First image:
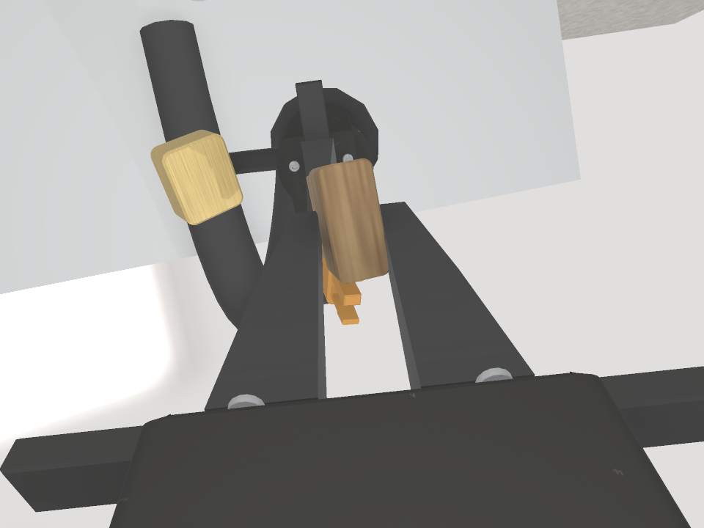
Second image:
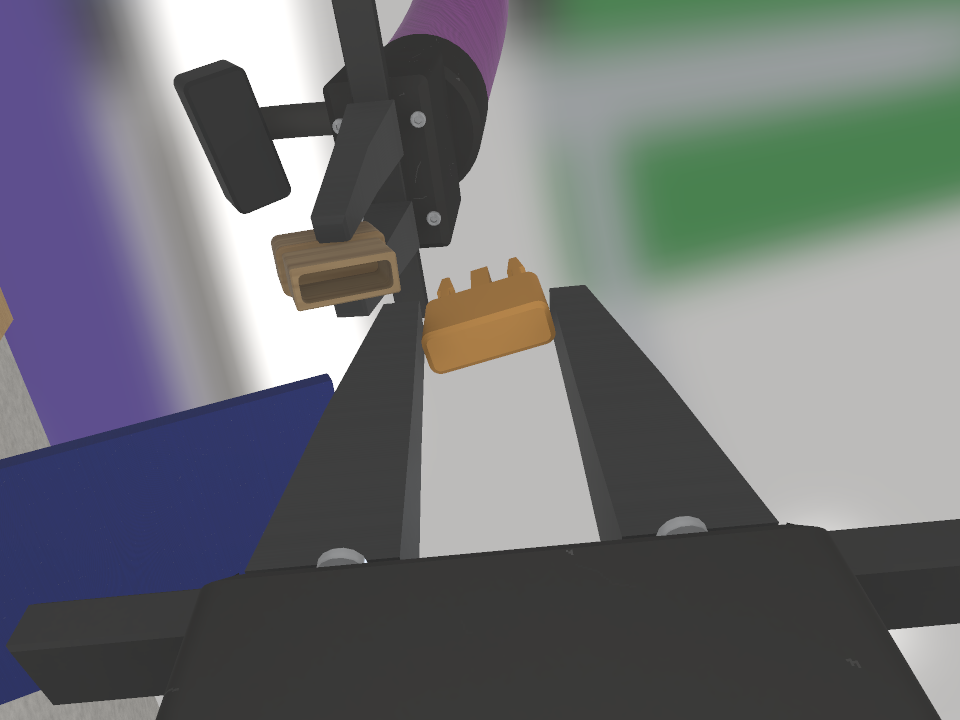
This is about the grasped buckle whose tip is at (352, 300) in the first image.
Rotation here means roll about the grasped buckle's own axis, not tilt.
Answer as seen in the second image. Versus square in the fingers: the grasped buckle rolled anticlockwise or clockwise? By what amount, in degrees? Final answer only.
Anticlockwise, 11.7 degrees
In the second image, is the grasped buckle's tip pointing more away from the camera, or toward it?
Away
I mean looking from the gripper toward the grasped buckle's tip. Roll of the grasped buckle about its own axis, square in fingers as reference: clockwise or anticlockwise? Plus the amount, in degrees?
Anticlockwise, 11.7 degrees
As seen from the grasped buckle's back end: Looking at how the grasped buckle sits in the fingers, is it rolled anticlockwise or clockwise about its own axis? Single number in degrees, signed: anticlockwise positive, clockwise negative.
+11.7
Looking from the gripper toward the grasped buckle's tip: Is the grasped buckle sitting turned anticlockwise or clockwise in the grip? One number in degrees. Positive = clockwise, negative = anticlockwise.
-11.7
